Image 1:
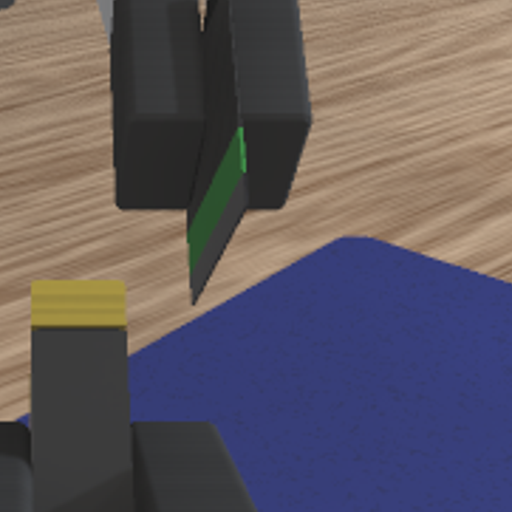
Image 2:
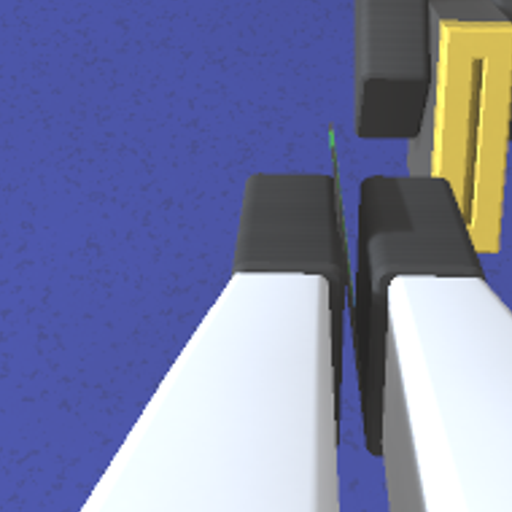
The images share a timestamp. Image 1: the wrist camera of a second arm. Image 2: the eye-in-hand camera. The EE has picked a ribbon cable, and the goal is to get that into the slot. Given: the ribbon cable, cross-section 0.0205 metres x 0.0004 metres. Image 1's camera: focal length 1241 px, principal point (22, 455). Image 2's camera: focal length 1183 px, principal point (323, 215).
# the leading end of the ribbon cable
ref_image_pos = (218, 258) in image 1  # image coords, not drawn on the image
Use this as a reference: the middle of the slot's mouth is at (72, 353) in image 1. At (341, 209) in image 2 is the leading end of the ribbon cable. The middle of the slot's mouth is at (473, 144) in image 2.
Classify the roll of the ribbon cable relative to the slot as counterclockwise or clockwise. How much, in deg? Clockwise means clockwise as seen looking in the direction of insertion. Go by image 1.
9 degrees counterclockwise
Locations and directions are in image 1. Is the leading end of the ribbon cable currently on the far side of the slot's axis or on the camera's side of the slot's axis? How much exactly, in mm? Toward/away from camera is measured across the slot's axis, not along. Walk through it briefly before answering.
Image 1: leading end at (218, 258), slot at (72, 353)
Image 2: leading end at (341, 209), slot at (473, 144)
Let g be the gap along the axis, d the offset away from image 1's camera, and s the offset to the right in image 1
s ≈ 16.0 mm
In image 1 it looks 10.1 mm out along the axis: 0.87 g - 0.48 d + 0.03 s = 10.1
In image 2 it looks 0.1 mm out along the axis: 0.31 g + 0.78 d - 0.55 s = 0.1
Solving: g = 14.2 mm, d = 5.8 mm
So: 5.8 mm to the far side
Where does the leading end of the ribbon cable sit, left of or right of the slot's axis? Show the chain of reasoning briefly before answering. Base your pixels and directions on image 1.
Leading end at (218, 258), slot at (72, 353)
Gap along the axis ≈ 14.2 mm
Pushed straight in, it lands at (227, 371)
Its miss has a component of 153.6 px right
Scale that way ≈ 9.62 px/mm
Offset = 153.6 / 9.62 = 16.0 mm
So: right
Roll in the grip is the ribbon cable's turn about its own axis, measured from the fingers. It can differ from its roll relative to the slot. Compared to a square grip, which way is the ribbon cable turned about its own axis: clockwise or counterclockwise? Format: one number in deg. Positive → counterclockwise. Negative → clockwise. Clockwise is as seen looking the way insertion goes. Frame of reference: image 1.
9
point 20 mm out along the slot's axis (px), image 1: (69, 194)
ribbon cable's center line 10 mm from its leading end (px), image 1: (212, 184)
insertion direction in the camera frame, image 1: [0.00, 0.91, -0.41]
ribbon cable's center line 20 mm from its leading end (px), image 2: (347, 275)
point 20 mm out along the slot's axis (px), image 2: (498, 196)
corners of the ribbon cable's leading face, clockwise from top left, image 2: (329, 126), (332, 125), (353, 289), (349, 289)
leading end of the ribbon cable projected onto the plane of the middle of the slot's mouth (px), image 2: (338, 172)
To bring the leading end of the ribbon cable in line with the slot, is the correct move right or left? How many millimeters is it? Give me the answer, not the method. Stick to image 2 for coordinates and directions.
17.0 mm right
